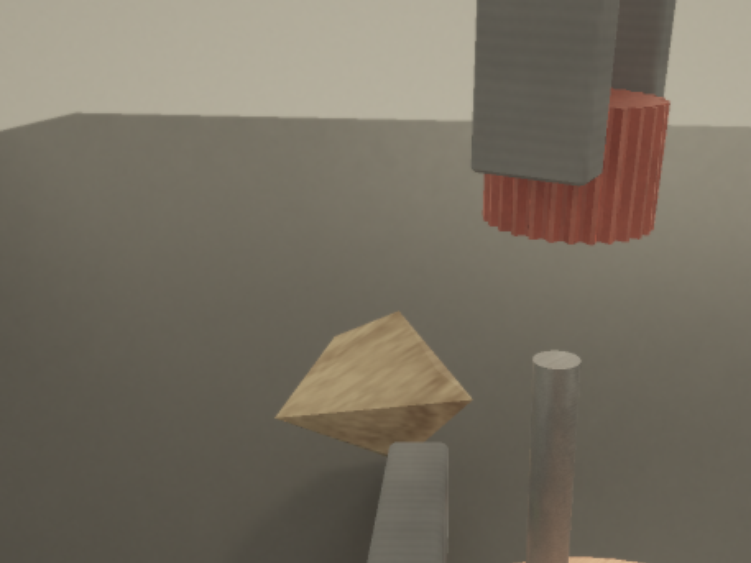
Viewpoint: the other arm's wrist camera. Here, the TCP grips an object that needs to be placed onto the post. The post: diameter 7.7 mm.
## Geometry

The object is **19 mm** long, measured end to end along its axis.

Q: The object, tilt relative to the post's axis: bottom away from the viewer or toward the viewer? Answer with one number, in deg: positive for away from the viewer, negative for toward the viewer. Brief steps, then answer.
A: If it were straight, the object would be seen about 77° from end-on
It's seen about 76° from end-on
Its top leans 77 - 76 = 1° toward the viewer, so its bottom points away from the viewer
So: 1

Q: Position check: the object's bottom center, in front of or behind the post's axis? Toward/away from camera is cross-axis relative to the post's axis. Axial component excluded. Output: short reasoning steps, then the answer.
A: Bottom at (567, 220), post at (556, 359)
Gap along the axis ≈ 19.5 mm
Pushed straight on, it lands at (562, 332)
Its miss has a component of 27.4 px away from the viewer
Scale that way ≈ 2.23 px/mm
Offset = 27.4 / 2.23 = 12.3 mm
So: Behind

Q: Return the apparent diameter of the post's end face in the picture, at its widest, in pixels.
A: 48 px

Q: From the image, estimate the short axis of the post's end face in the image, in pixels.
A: 18 px

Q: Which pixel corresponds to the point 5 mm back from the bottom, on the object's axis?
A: (570, 189)

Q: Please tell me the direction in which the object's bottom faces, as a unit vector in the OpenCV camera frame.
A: [-0.05, 0.90, 0.44]

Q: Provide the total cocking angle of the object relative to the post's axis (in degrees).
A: 2°

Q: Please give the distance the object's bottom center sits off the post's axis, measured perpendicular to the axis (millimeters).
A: 12.3 mm
